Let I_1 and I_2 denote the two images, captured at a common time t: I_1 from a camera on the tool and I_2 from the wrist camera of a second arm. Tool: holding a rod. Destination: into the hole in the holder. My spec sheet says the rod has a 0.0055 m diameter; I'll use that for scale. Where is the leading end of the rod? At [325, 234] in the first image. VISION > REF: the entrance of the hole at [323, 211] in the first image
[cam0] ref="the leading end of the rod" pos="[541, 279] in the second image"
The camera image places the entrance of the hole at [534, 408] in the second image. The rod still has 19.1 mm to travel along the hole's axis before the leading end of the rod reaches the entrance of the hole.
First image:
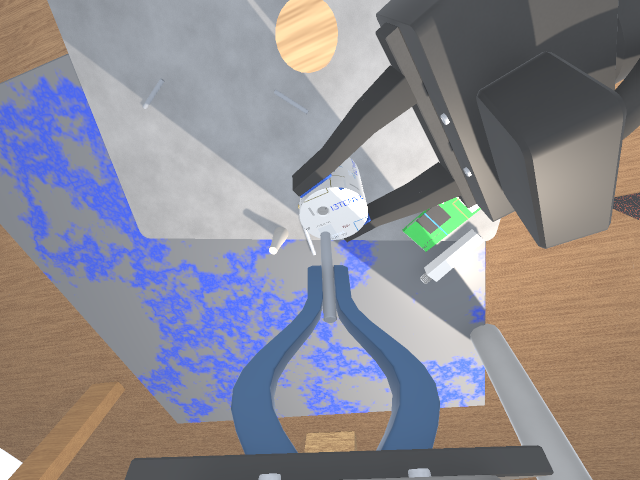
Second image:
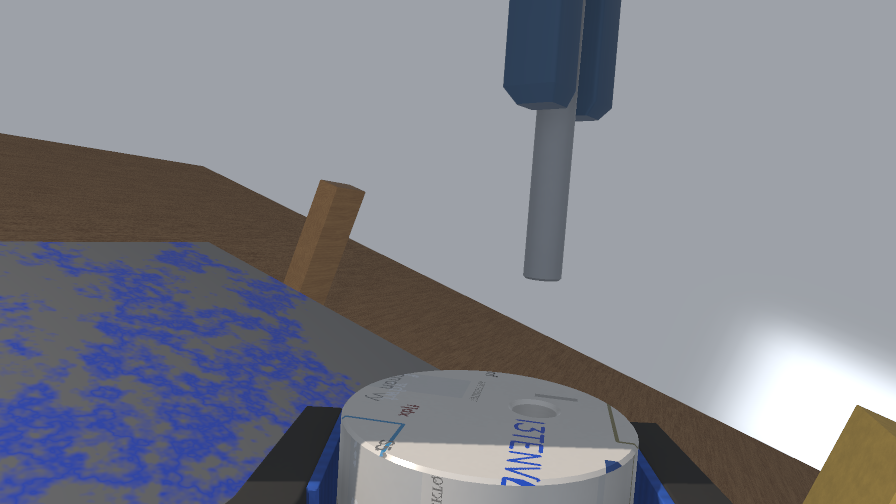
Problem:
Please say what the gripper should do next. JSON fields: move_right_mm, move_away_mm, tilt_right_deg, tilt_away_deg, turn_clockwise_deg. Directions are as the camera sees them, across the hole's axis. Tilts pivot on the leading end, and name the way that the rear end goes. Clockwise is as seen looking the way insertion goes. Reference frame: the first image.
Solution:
{"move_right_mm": -0.5, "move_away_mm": -0.2, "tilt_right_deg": 0, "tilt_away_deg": 0, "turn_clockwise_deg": 0}
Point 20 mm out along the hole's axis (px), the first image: [324, 235]
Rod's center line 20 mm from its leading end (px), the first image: [326, 263]
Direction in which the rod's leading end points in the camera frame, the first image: [-0.03, -0.71, 0.70]
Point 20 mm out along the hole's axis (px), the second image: [545, 272]
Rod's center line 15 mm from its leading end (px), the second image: [550, 174]
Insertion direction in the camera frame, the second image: [-0.07, 1.00, 0.07]
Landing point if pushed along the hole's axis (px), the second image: [531, 408]
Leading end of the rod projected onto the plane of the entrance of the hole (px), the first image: [323, 211]
